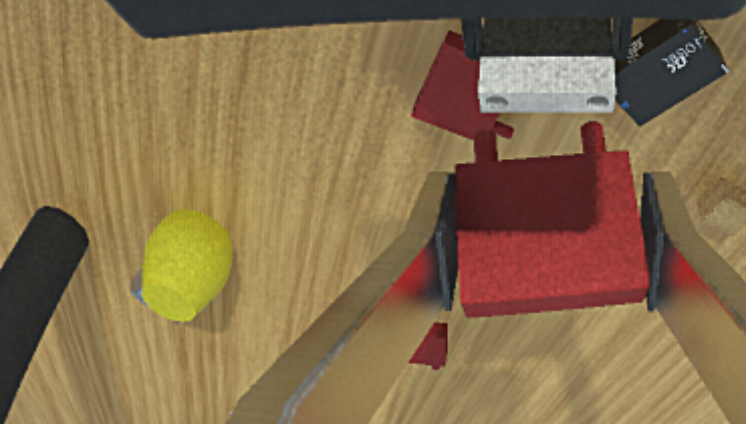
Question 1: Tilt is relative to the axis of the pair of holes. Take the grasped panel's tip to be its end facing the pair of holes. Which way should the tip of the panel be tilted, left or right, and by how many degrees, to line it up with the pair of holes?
Right, 5 degrees

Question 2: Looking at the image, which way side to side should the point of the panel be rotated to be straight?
Right

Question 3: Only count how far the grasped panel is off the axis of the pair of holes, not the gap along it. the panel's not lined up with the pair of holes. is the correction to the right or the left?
to the right

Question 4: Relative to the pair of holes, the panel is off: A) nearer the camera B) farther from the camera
A

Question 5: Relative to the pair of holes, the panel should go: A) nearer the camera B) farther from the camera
B

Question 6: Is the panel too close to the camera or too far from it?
Too close
